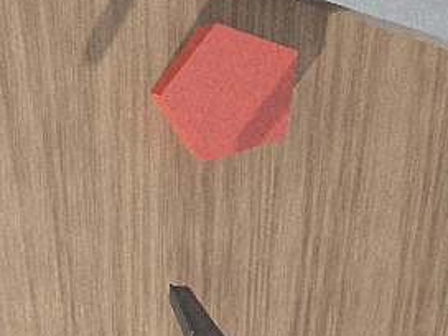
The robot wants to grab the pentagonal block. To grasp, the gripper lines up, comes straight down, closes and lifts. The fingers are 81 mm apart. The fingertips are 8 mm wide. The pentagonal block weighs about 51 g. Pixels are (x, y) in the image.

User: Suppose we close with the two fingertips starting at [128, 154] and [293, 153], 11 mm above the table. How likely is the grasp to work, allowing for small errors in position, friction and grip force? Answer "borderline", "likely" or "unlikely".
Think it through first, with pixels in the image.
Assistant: Way in: clear.
The fingers overlap it by 12 mm from their tips.
They only catch its edge, so the first finger pushes it aside.
Answer: unlikely
